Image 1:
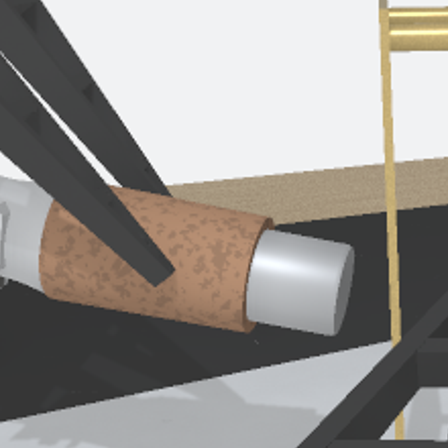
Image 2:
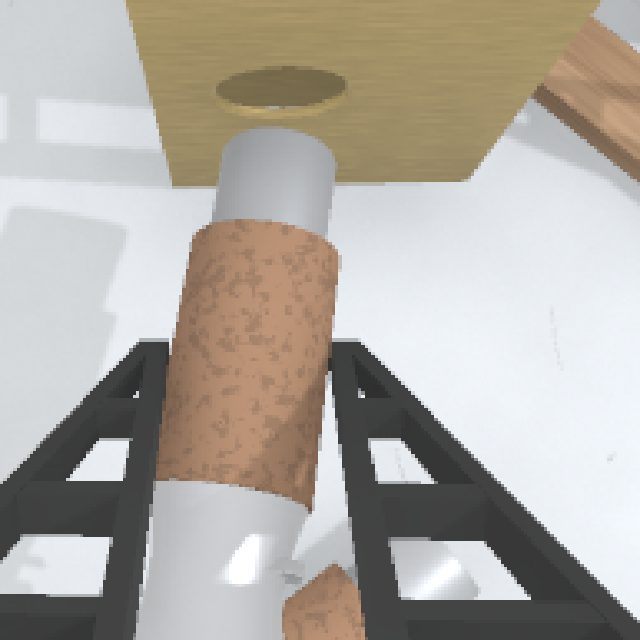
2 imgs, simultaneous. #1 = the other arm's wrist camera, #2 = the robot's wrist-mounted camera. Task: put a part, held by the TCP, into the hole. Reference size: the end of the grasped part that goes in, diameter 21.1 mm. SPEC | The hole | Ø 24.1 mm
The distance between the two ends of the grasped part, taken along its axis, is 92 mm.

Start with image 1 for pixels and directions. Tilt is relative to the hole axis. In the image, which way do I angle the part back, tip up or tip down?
Tip up
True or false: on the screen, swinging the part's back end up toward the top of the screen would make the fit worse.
True
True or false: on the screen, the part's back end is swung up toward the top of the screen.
True
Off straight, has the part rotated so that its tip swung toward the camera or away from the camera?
Toward the camera
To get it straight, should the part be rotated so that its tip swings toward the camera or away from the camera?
Away from the camera
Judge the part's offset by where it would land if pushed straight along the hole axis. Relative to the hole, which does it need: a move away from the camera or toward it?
toward
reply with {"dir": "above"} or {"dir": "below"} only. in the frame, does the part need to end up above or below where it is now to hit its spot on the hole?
{"dir": "above"}
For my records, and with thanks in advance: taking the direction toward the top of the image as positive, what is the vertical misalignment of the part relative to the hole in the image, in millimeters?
-3.5 mm
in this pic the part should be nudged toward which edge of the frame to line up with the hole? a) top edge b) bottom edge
a
